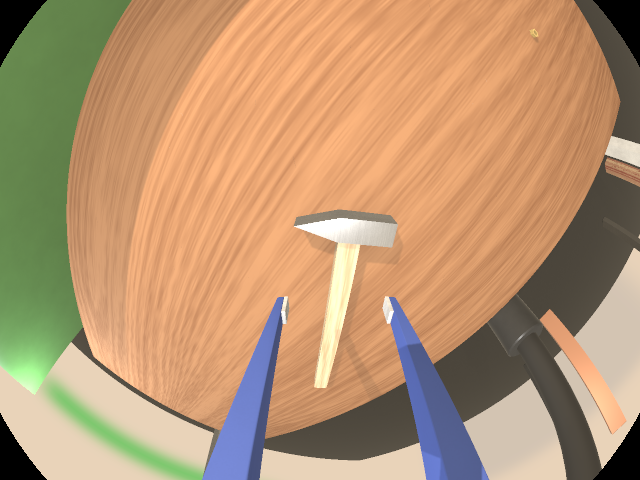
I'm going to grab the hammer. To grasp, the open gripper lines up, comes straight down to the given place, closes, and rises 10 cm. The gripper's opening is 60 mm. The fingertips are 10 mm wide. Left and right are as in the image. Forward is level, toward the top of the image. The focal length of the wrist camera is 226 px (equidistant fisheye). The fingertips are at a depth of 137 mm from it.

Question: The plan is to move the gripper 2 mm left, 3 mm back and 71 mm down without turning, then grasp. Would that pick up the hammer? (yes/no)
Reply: yes
